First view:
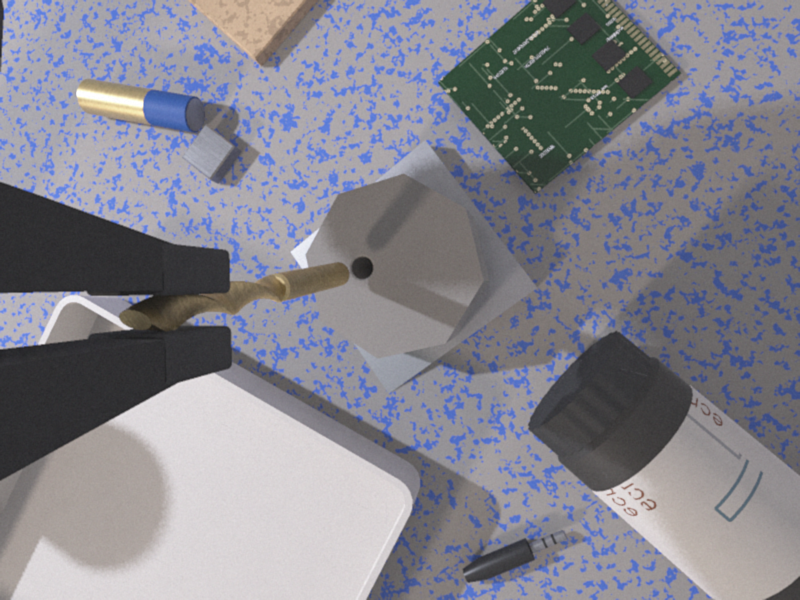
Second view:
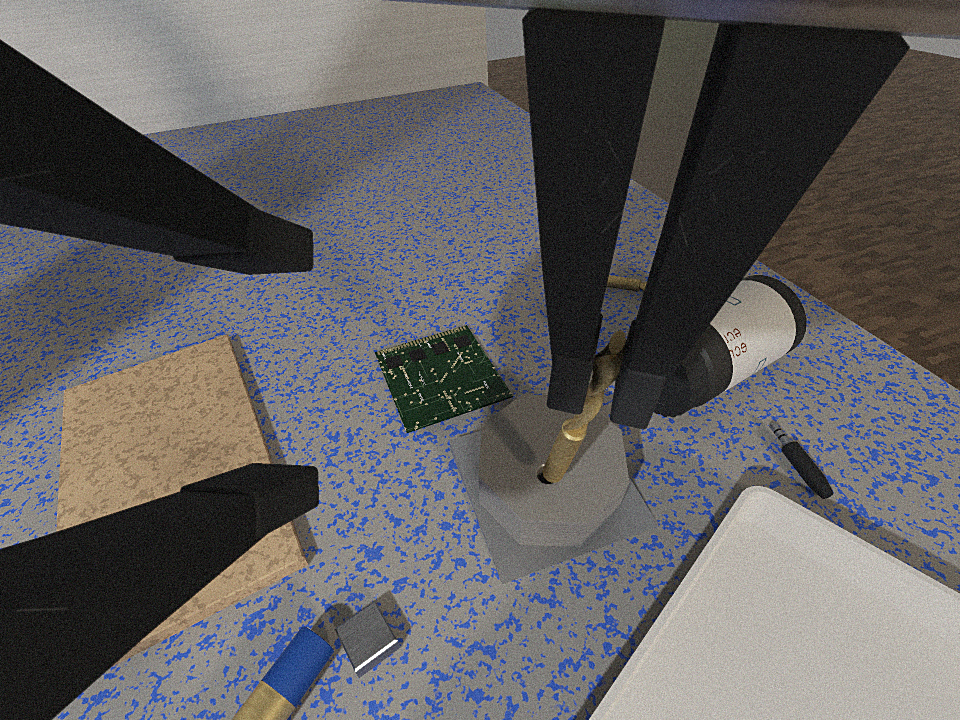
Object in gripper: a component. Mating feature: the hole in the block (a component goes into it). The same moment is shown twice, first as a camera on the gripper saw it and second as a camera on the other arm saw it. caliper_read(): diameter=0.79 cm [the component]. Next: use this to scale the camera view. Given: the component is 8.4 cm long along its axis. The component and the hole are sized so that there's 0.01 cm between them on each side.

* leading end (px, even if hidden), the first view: (339, 273)
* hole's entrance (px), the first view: (361, 267)
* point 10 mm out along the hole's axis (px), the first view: (352, 266)
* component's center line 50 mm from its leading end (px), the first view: (247, 294)
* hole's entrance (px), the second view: (547, 474)
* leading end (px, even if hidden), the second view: (552, 473)
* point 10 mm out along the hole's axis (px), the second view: (549, 461)
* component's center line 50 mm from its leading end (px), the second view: (584, 409)
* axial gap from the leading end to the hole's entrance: 9 mm
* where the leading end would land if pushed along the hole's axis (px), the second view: (550, 485)
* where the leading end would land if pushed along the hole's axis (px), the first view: (349, 274)

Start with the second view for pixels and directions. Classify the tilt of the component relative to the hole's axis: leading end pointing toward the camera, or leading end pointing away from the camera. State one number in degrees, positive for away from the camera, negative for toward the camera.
6

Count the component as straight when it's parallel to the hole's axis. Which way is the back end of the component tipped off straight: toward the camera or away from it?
The back end is tipped toward the camera.

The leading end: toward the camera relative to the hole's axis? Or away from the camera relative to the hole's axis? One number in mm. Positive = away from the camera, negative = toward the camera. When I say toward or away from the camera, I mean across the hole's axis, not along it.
-5

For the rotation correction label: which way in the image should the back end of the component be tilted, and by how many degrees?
Left, 6°

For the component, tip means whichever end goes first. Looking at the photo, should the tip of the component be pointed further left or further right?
It should be pointed further right.

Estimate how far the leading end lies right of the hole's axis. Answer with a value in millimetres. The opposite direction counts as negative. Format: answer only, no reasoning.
2

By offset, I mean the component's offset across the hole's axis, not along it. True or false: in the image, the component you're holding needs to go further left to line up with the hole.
True
